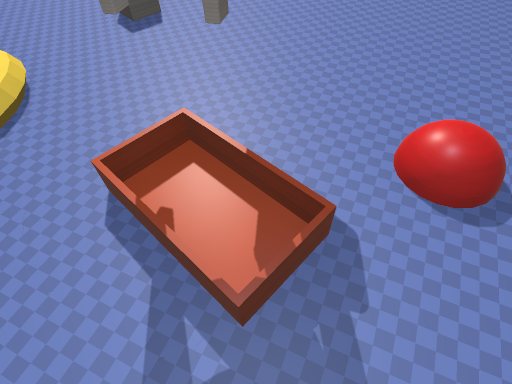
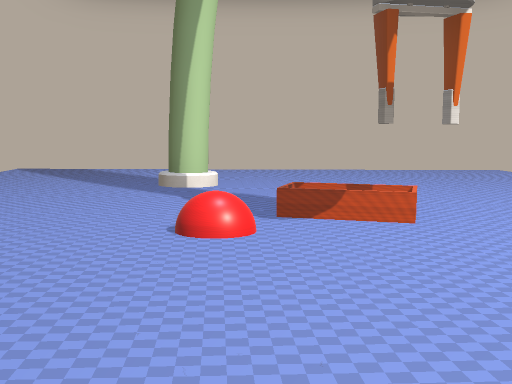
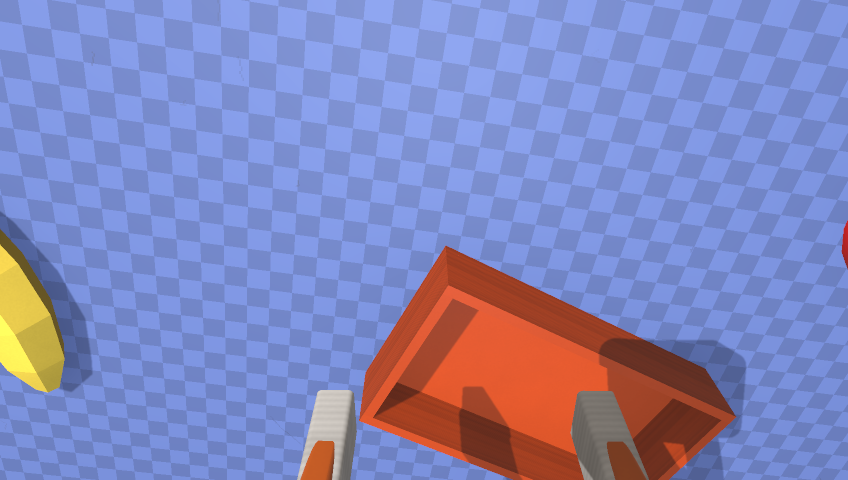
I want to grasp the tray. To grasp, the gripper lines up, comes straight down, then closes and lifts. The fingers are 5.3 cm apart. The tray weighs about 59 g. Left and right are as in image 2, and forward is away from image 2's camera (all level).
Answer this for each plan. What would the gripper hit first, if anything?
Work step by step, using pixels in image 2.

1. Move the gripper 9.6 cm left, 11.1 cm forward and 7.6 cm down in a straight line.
Path of the gripper's tip: (418, 123) to (298, 195)
Height above the table: 8.9 cm to 1.3 cm
After 13.3 cm, a finger hits the tray at (345, 183).
Answer: The tray
